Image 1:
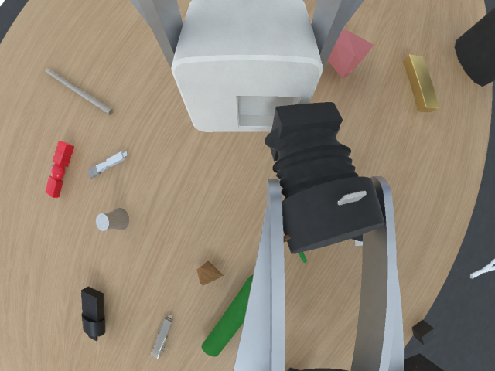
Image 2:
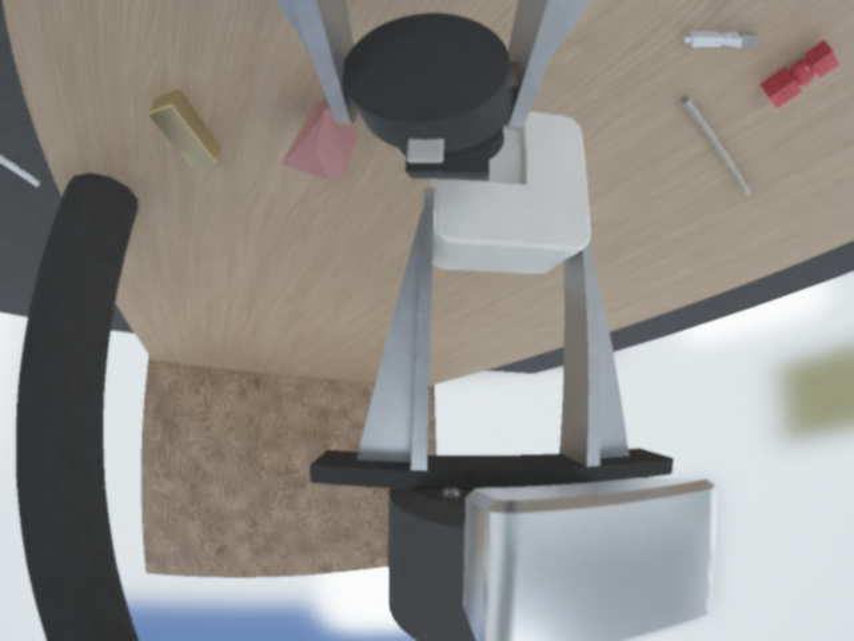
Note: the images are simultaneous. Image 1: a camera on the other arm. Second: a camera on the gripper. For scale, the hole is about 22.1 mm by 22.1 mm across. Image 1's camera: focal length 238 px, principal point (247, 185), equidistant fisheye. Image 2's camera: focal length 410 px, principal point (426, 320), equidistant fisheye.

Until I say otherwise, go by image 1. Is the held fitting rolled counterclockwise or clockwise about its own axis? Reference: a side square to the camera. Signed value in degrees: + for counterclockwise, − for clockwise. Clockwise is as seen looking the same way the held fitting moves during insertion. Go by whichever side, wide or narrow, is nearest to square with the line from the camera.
-25.1

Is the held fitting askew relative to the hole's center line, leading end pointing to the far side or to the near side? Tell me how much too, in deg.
Far side, 6.2°

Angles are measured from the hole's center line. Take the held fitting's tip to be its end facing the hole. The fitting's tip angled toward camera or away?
away

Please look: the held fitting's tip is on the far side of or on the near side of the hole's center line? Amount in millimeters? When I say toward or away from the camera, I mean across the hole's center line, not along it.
Near side, 0.6 mm

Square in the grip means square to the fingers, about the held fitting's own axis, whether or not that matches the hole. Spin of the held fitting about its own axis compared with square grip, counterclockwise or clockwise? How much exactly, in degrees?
Clockwise, 2.6°

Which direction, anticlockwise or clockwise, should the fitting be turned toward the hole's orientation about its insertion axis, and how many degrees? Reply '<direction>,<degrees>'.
anticlockwise,2.3

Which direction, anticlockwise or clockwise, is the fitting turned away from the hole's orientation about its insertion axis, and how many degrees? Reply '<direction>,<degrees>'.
clockwise,2.3
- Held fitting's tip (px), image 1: (298, 122)
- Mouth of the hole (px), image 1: (266, 113)
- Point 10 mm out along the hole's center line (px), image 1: (267, 135)
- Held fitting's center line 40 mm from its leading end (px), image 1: (335, 224)
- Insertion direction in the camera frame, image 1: [0.00, -0.97, 0.26]
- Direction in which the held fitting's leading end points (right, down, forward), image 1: [-0.20, -0.90, 0.39]
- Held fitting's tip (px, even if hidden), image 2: (452, 144)
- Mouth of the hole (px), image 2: (490, 148)
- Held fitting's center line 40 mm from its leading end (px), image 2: (427, 76)
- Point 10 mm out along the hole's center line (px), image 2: (496, 131)
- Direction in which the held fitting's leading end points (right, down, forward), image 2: [0.18, -0.06, 0.98]
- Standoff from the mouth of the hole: 5.2 mm
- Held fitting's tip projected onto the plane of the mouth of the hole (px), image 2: (450, 152)
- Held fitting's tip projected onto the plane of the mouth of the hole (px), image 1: (297, 110)

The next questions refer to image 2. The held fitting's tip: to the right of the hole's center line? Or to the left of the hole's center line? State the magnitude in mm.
Left, 10.9 mm

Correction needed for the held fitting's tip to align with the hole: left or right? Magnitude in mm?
Right, 10.9 mm
